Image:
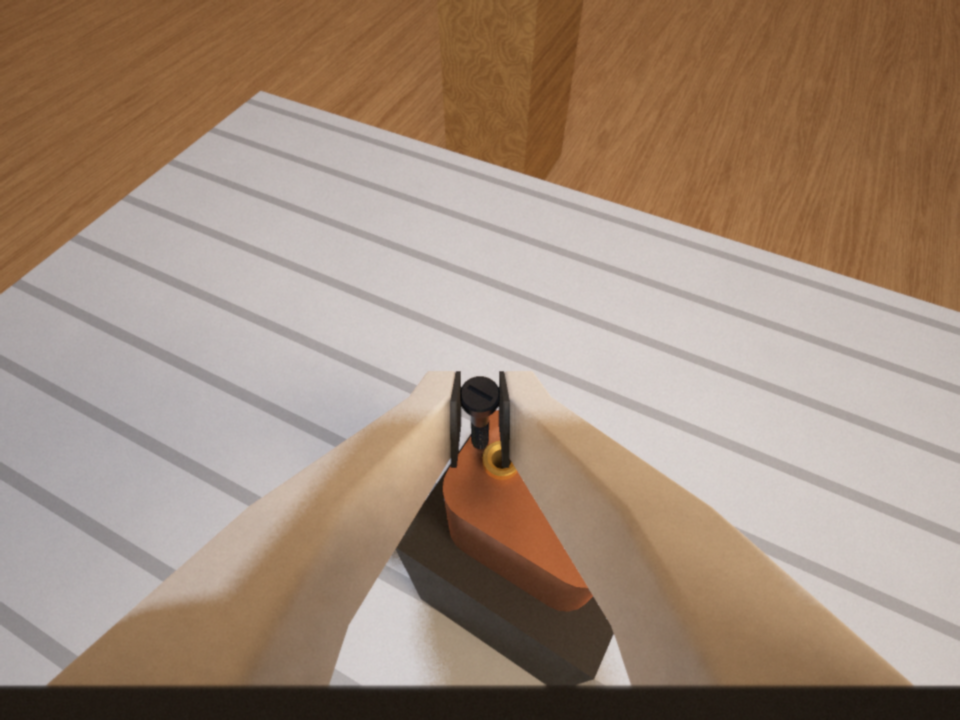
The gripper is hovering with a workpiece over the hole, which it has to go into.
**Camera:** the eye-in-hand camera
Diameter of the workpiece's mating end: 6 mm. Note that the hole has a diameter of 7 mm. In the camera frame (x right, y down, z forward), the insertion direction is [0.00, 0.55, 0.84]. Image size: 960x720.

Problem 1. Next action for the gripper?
Tilt the workpiece's rear end 4° away from the camera, pivoting on its tip. Shift the workpiece 0.8 cm right and 0.5 cm towards the camera. Then push it straight in.
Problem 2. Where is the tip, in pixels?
(480, 441)
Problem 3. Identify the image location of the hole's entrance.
(501, 457)
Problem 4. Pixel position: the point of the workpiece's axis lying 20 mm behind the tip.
(479, 417)
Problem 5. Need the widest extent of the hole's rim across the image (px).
21
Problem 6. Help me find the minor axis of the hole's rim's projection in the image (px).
19
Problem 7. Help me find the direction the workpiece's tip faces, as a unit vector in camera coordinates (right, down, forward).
[0.00, 0.49, 0.87]
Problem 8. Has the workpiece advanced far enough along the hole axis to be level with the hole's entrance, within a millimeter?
yes
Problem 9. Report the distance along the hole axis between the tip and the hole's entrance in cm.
0.0 cm
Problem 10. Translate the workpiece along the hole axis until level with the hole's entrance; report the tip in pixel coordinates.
(480, 442)
